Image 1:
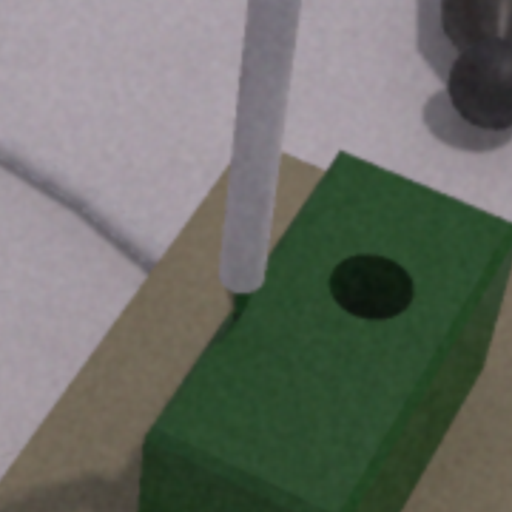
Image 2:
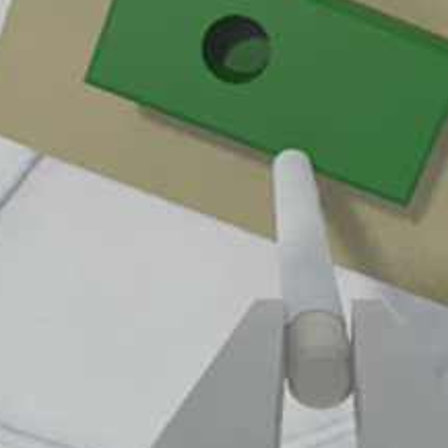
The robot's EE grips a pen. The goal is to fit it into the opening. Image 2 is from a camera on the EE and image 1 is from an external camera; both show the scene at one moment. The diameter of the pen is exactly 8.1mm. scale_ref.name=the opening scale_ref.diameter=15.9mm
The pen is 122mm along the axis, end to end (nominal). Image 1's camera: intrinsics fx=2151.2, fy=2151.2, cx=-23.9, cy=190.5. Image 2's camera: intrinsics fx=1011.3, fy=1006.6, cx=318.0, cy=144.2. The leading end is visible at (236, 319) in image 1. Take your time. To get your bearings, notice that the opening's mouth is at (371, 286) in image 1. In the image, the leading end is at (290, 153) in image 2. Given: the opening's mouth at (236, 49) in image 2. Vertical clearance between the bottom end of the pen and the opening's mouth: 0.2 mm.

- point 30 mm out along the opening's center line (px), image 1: (393, 180)
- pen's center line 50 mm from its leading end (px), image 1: (256, 149)
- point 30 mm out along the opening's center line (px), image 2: (224, 65)
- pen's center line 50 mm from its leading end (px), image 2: (298, 212)
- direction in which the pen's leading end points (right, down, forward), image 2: [-0.06, -0.21, 0.98]
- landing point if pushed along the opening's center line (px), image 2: (290, 153)
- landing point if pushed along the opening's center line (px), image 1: (236, 320)
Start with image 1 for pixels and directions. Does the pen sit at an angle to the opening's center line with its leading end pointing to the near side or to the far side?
far side
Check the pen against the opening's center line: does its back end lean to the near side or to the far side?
near side
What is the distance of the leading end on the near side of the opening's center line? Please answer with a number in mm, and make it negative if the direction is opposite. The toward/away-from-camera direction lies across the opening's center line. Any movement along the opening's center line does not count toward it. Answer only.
13.4
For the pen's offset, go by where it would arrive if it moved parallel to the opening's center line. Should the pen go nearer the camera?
No
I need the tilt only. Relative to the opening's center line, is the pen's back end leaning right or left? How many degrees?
0°
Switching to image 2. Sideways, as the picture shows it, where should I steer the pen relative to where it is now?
Further left
